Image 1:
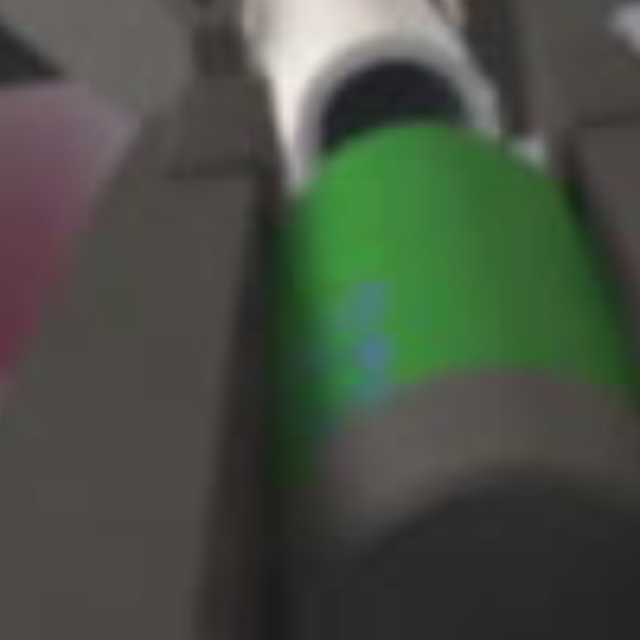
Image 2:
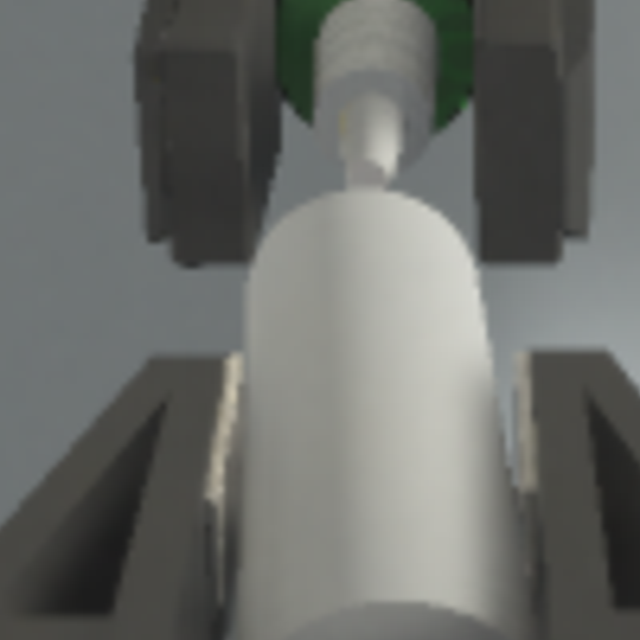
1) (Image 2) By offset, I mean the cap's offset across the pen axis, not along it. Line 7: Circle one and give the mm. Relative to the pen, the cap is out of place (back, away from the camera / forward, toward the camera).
Back, away from the camera, 1.7 mm
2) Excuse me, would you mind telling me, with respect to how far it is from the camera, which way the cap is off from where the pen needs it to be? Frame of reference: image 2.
Too far from the camera
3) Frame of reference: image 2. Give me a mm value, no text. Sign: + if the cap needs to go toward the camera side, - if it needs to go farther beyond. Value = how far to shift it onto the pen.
1.7
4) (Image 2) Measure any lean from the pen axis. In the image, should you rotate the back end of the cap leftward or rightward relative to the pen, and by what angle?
Leftward, 4°
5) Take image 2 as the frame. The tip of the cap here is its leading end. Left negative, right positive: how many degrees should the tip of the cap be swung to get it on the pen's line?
4°
